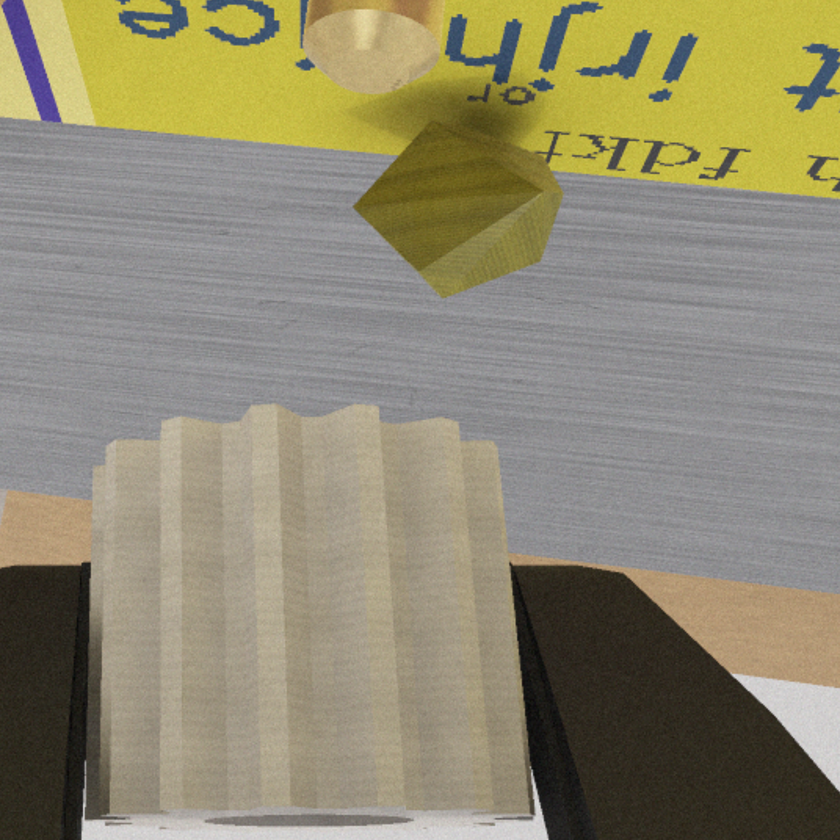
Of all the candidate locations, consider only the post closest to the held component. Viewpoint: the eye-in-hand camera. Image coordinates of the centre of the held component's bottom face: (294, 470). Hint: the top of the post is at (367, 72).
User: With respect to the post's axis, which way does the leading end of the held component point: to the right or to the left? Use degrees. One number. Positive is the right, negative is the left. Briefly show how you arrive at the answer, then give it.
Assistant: Leading end at (294, 470)
20 mm back along its center line: (308, 813)
If it were straight, that would be at (250, 809)
The difference has a component of 57.4 px to the right
At about 17.84 px/mm, that's 57.4 / 17.84 = 3.2 mm
Its tail end leans asin(3.2 / 20) = 9° that way, so its leading end points to the left
Answer: -9

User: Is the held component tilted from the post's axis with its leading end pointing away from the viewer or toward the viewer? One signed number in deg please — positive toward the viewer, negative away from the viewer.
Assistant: -2

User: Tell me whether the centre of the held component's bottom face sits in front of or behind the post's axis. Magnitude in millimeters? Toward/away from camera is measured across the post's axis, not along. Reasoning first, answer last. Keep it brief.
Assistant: Leading end at (294, 470), post at (367, 72)
Gap along the axis ≈ 30.0 mm
Pushed straight on, it lands at (347, 60)
Its miss has a component of 9.3 px toward the viewer
Scale that way ≈ 7.59 px/mm
Offset = 9.3 / 7.59 = 1.2 mm
Answer: In front, 1.2 mm

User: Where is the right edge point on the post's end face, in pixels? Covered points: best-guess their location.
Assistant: (409, 76)

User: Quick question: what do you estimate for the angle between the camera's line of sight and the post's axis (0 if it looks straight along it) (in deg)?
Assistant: 58 degrees

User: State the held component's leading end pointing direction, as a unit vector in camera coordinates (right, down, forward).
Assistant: [0.00, -0.91, 0.42]

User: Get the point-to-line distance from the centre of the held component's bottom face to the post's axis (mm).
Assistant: 2.0 mm
